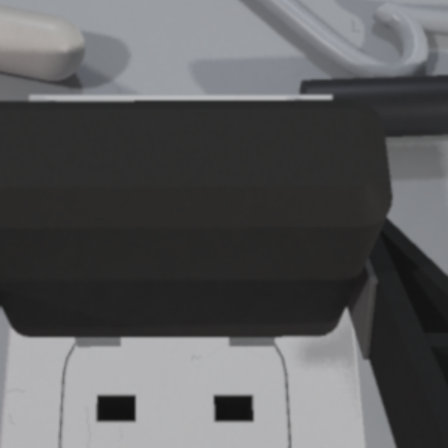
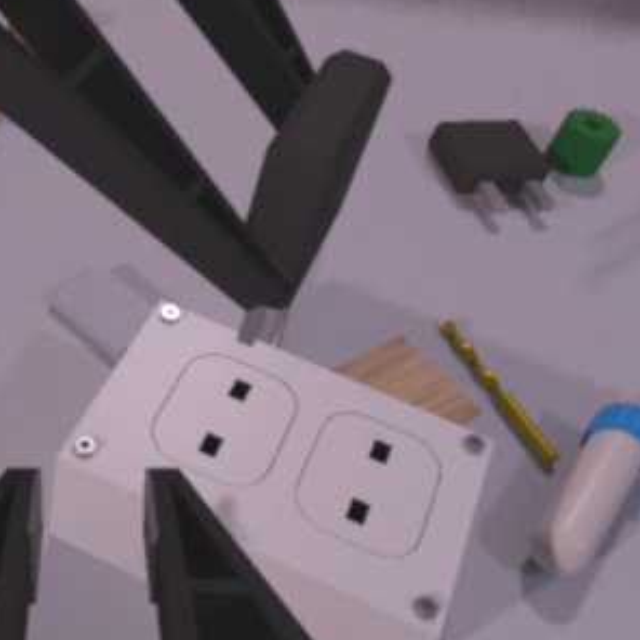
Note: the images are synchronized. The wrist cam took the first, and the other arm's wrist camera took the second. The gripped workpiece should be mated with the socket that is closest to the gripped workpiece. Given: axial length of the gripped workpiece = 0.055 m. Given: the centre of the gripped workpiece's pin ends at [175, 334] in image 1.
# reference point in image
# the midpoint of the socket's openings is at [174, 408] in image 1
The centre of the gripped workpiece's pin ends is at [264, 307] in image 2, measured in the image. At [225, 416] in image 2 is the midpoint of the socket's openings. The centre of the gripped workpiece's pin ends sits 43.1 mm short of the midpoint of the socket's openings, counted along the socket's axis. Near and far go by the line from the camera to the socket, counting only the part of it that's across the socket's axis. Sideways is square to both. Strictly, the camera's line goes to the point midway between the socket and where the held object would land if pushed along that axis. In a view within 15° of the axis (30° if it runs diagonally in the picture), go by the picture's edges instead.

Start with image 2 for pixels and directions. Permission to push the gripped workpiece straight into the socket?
Yes. It's lined up and straight, so guide it straight in.
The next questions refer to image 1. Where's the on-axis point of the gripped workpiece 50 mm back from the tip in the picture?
[171, 171]
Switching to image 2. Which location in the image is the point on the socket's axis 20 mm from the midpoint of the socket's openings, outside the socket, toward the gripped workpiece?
[242, 370]
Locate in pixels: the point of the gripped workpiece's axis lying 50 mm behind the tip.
[329, 121]
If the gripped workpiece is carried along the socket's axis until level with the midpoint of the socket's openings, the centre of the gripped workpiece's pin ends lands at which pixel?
[225, 416]
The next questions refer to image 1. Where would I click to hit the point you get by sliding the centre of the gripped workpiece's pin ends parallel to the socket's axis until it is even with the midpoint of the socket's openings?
[174, 408]
